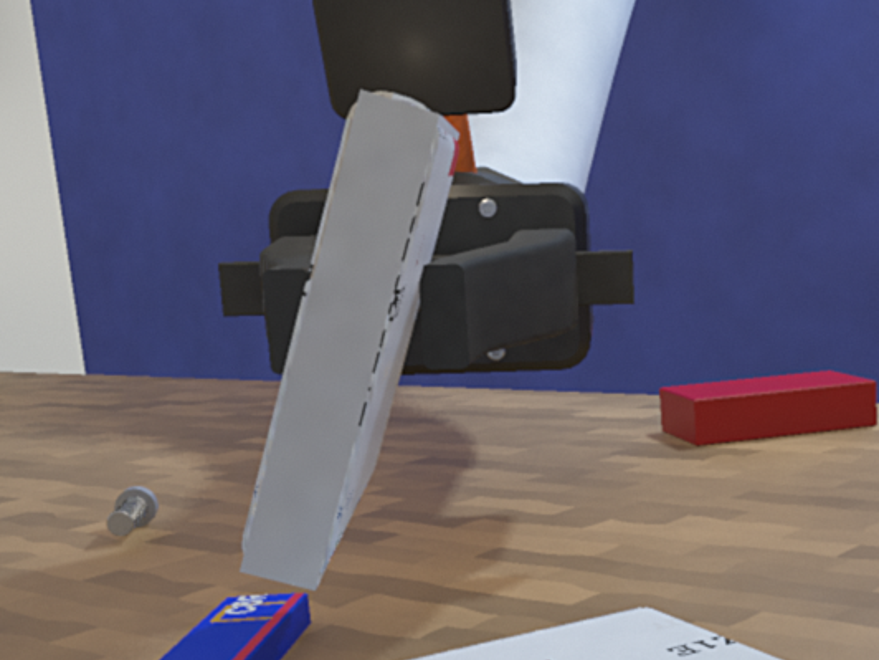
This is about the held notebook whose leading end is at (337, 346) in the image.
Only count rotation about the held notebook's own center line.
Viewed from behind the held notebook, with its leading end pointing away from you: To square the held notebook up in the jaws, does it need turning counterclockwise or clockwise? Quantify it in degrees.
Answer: clockwise, 19 deg
